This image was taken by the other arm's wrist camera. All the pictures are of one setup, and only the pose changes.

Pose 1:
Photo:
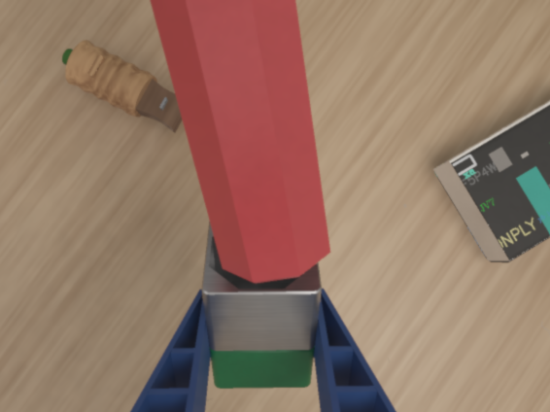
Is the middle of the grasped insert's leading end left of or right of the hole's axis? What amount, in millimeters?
4.2 mm right
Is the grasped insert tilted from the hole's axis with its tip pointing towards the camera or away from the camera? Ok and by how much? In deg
13° towards
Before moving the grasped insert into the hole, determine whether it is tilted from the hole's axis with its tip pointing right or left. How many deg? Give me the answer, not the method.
11° right
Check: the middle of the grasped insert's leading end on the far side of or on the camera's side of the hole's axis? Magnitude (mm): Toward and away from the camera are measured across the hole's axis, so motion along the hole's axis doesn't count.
4.7 mm to the camera's side
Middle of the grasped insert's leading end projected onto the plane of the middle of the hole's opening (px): (276, 262)
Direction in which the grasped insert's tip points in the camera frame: [0.18, 0.86, 0.48]

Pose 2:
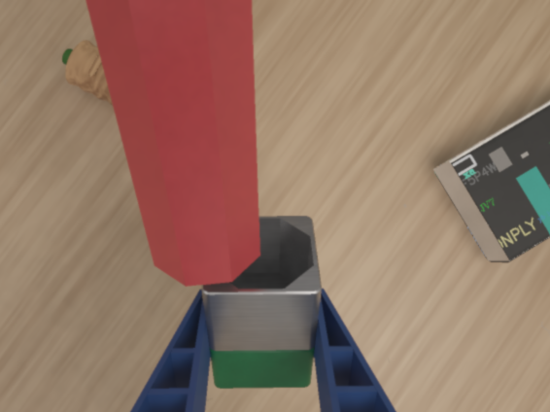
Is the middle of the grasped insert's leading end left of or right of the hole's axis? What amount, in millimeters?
15.0 mm left
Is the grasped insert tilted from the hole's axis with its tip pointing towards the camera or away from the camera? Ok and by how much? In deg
2° away
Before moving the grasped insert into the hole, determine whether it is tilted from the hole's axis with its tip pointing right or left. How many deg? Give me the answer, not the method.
1° right
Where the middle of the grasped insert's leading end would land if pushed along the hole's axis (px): (207, 253)
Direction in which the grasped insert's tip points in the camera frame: [0.01, 0.72, 0.69]

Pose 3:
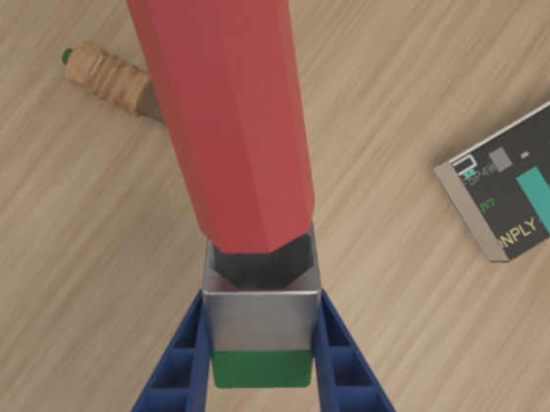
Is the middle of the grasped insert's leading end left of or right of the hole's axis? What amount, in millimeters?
0.5 mm left
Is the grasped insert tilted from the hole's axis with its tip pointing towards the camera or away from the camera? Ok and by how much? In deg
4° towards
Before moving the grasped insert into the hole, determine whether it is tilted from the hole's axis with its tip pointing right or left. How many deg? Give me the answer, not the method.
10° right
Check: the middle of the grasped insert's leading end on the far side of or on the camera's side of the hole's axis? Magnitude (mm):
2.4 mm to the camera's side
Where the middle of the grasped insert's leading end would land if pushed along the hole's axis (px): (259, 256)
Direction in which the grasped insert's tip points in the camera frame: [0.17, 0.78, 0.60]

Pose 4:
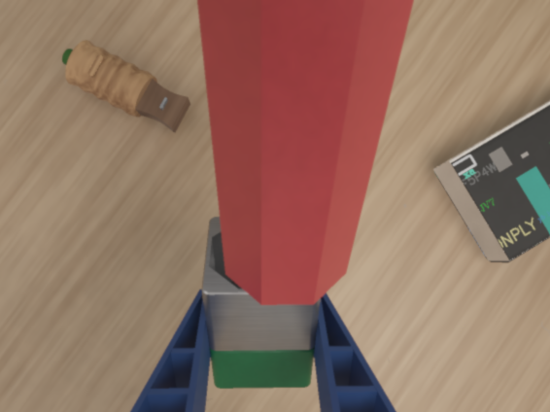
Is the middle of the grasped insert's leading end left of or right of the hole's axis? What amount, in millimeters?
6.2 mm right
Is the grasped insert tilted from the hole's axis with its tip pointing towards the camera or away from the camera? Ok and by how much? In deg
10° away
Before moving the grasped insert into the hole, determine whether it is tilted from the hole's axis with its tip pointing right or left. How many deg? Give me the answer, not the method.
1° left
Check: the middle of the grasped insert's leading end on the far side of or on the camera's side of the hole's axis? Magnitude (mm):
14.2 mm to the camera's side
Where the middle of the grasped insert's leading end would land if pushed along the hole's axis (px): (283, 288)
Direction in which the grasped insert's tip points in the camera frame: [-0.01, 0.62, 0.79]

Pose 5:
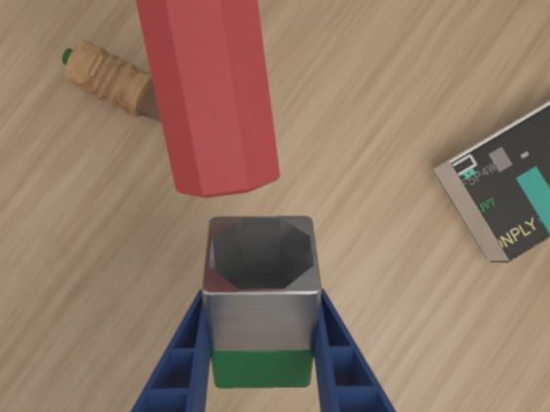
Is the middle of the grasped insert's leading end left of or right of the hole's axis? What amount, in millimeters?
8.1 mm left
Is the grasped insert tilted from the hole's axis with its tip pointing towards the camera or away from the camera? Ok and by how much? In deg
21° towards
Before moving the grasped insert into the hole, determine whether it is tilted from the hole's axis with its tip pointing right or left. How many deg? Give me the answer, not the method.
7° right
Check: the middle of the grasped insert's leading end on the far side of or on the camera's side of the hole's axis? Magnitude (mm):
12.3 mm to the far side
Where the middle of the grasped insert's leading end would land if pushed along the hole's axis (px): (232, 223)
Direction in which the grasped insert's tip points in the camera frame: [0.13, 0.92, 0.36]

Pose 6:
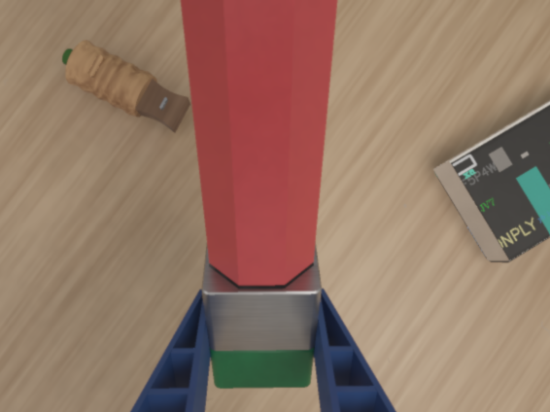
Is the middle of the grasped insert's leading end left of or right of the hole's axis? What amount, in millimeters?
0.0 mm
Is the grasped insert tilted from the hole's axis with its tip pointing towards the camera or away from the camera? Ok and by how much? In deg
0°
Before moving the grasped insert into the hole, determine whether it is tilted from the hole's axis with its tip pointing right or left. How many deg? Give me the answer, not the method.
0°
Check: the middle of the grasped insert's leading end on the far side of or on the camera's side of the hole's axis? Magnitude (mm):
0.0 mm
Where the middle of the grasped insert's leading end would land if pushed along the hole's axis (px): (261, 250)
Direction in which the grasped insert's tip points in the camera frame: [0.00, 0.75, 0.67]

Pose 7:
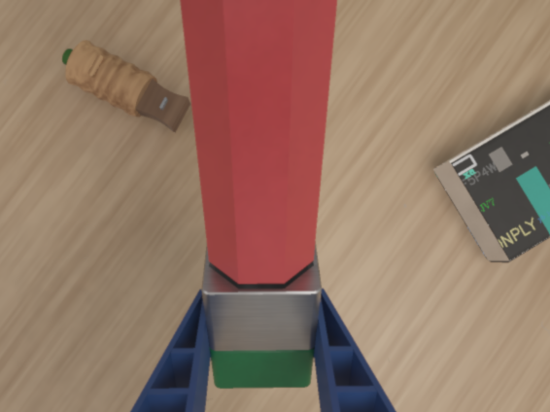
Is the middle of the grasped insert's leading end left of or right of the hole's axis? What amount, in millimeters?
0.0 mm
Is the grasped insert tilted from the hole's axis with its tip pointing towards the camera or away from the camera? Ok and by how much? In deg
0°
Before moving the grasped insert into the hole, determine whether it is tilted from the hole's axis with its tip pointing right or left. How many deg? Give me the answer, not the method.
0°
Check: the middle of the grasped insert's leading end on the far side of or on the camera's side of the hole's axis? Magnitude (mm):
0.1 mm to the camera's side
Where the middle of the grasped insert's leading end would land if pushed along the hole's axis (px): (261, 251)
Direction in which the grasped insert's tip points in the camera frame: [0.00, 0.75, 0.67]

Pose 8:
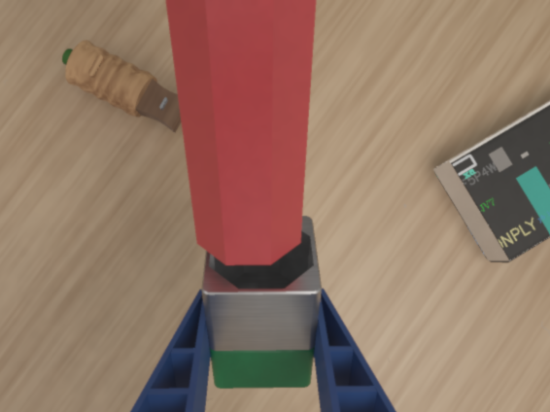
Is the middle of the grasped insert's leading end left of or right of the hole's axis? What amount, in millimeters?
3.3 mm left
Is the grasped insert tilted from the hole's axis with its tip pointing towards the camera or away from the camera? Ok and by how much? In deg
0°
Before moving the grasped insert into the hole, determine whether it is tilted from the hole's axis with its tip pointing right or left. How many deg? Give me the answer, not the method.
0°
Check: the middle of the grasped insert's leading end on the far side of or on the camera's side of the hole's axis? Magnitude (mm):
4.2 mm to the far side
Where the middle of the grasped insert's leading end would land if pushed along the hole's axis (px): (249, 240)
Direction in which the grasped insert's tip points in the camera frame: [0.00, 0.75, 0.67]
